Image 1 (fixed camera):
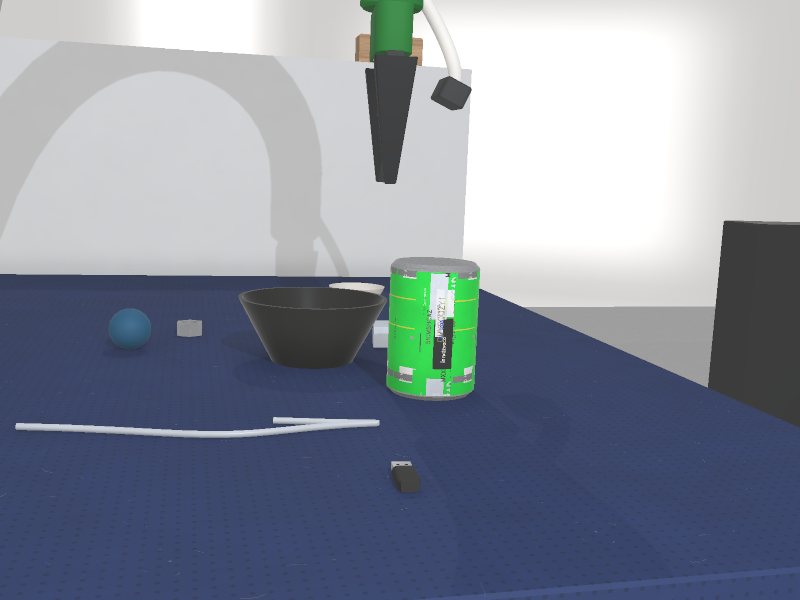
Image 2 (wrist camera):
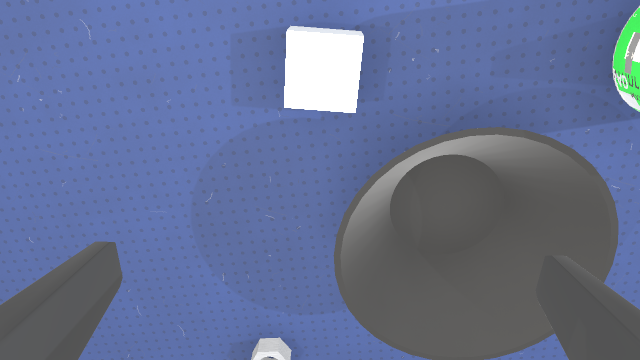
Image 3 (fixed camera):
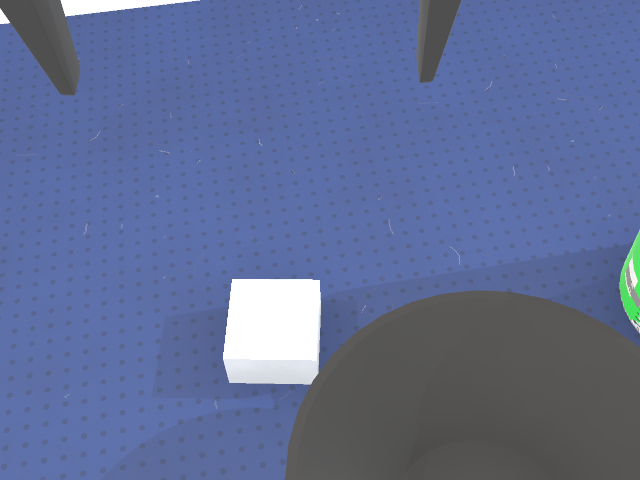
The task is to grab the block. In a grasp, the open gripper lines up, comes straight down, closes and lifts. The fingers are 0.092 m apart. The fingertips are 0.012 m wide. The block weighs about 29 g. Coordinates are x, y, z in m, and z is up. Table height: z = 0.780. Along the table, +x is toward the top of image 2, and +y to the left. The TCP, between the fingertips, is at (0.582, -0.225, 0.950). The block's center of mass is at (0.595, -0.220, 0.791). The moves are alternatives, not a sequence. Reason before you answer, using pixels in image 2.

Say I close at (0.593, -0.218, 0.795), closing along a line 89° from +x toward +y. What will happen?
Open fingertips: (232, 71) and (406, 75)
Their height above the table: 0.015 m
Way in: clear.
The fingers overlap it by 0.007 m from their tips.
Width at the pads: 0.038 m
Once gripped, the pads press on it head-on.
Weight: about 29 g
Center of mass: (322, 69), 0.002 m horizontally from the middle of where it's gripped
The pads can hold that.
Answer: It's held firmly, and lifts cleanly.

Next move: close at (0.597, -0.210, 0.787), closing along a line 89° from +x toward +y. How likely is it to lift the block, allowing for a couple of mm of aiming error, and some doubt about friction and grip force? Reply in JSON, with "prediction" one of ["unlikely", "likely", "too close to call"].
Open fingertips: (219, 62) and (388, 66)
Their height above the table: 0.007 m
Way in: clear.
The fingers overlap it by 0.015 m from their tips.
Width at the pads: 0.037 m
Once gripped, the pads press on it head-on.
Weight: about 29 g
Center of mass: (322, 69), 0.002 m horizontally from the middle of where it's gripped
The pads can hold that.
Answer: {"prediction": "likely"}

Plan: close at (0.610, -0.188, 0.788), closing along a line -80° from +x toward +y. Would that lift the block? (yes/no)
Open fingertips: (179, 54) and (348, 22)
Their height above the table: 0.008 m
Way in: a finger hits the block at (351, 35).
Answer: no

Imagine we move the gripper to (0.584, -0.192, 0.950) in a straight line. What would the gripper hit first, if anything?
Path of the gripper's tip: (327, 267) to (176, 256)
Height above the table: 0.170 m to 0.170 m
Nothing is in the way.
Answer: Nothing
